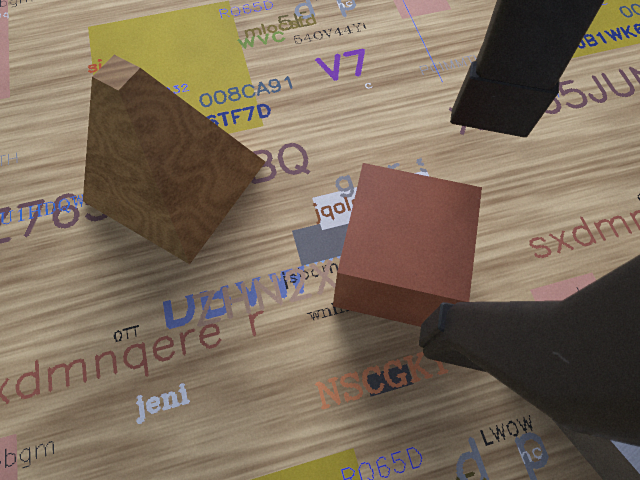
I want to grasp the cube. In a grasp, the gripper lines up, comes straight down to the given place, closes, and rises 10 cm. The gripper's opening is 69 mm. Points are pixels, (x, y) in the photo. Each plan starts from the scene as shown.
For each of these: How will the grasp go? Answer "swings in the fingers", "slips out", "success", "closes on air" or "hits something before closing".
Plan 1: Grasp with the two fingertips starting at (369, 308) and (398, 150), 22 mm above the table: success
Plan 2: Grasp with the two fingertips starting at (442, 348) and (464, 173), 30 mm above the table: success
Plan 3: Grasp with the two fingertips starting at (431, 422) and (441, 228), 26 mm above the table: hits something before closing
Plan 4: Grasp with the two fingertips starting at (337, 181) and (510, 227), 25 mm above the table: success
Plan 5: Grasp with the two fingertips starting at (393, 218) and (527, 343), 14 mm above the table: hits something before closing
